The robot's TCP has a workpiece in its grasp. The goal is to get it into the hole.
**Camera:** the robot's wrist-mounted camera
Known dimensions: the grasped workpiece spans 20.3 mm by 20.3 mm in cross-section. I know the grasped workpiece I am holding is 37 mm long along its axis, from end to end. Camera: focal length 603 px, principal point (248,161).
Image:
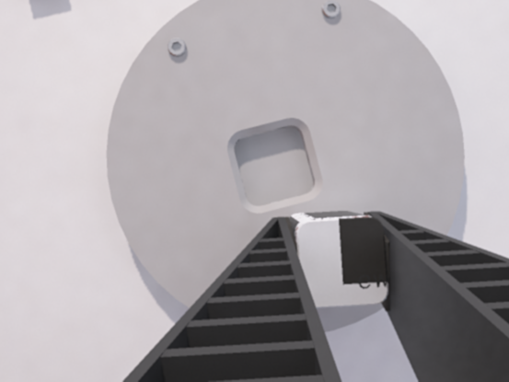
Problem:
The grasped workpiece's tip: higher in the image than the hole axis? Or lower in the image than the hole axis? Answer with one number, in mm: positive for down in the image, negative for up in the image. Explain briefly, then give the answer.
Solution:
Tip at (322,246), hole at (275,165)
Gap along the axis ≈ 0.5 mm
Pushed straight in, it lands at (322,246)
Its miss has a component of 81.3 px down in the image
Scale that way ≈ 3.42 px/mm
Offset = 81.3 / 3.42 = 23.8 mm
Final answer: 23.8
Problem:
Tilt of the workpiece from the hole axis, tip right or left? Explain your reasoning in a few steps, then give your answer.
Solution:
Tip at (322,246)
30 mm back along its center line: (337,258)
If it were straight, that would be at (342,258)
The difference has a component of 4.5 px left
At about 4.1 px/mm, that's 4.5 / 4.1 = 1.1 mm
Its tail end leans asin(1.1 / 30) = 2° that way, so its tip points right
Final answer: Right
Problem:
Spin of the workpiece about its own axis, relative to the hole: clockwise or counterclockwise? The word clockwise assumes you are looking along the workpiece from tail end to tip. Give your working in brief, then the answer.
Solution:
Across its tip, its midline runs from (320,211) to (325,281)
Matched to the hole, that would run from (313,213) to (331,280)
So it's rolled about 11° clockwise
Final answer: Clockwise
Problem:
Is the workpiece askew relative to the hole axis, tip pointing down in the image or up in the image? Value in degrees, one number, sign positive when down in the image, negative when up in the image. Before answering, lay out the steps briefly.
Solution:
Tip at (322,246)
30 mm back along its center line: (337,258)
If it were straight, that would be at (342,258)
The difference has a component of 0.5 px down in the image
At about 4.16 px/mm, that's 0.5 / 4.16 = 0.1 mm
Its tail end leans asin(0.1 / 30) = 0° that way
Final answer: 0
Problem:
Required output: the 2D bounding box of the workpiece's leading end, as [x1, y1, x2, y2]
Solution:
[286, 209, 359, 283]
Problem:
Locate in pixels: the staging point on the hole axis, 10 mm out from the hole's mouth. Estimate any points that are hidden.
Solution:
(277,163)
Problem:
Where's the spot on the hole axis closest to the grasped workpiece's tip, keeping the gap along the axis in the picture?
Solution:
(275,165)
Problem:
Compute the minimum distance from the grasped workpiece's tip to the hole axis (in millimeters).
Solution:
27.5
